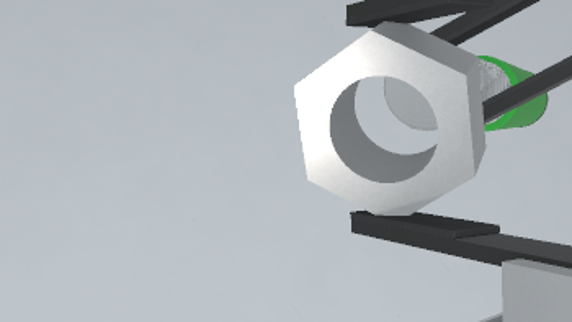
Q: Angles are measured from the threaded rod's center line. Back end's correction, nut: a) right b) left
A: b
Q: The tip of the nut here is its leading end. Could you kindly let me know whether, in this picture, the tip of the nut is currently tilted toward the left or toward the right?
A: The tip is tilted toward the left.
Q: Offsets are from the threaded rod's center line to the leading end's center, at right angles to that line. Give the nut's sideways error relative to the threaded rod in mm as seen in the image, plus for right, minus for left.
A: -0.8 mm
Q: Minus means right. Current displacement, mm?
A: 0.8 mm
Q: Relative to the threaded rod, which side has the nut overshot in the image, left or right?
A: Left
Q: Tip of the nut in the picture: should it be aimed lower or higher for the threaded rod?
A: lower
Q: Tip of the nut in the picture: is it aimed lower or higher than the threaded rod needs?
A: higher
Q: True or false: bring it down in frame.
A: False
